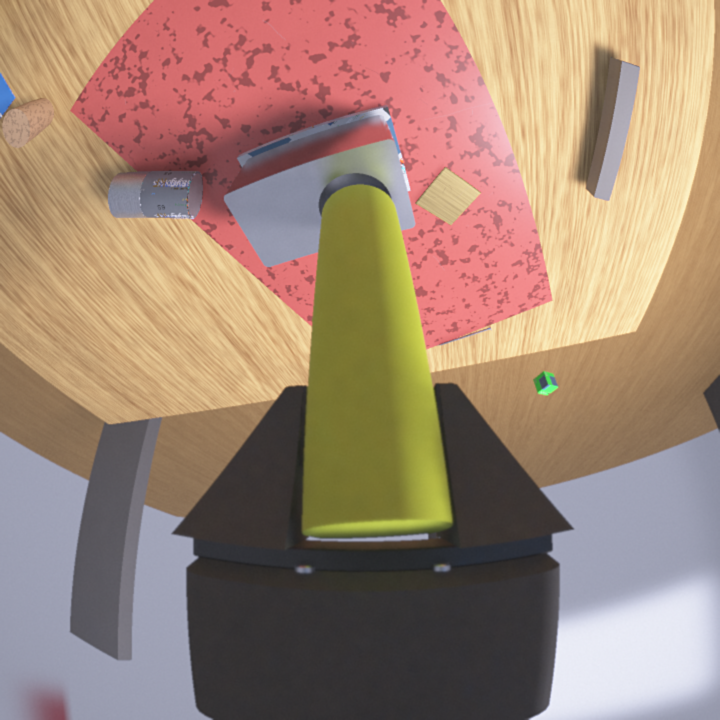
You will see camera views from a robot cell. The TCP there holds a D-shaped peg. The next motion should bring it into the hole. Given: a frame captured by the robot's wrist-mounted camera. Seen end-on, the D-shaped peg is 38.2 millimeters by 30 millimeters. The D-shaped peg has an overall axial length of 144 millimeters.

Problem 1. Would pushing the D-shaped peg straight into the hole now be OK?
No. Roll the D-shaped peg 14.7° counterclockwise, as seen from its tail end. Move the D-shaped peg 1.7 mm left and 2.5 mm to the near side. Then slide it straight in.
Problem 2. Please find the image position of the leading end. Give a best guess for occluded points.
(359, 217)
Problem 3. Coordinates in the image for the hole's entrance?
(355, 206)
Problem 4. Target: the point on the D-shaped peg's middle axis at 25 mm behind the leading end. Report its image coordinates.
(361, 245)
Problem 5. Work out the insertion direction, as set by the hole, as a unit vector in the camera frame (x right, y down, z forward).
[-0.03, -0.81, 0.59]
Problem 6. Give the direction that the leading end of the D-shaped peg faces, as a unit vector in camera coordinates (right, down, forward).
[-0.03, -0.81, 0.59]
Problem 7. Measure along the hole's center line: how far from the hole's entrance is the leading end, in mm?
8.5 mm
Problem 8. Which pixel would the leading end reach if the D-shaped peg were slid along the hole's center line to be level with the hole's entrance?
(358, 209)
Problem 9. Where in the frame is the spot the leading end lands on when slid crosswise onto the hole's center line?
(355, 213)
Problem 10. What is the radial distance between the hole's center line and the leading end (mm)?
3.0 mm
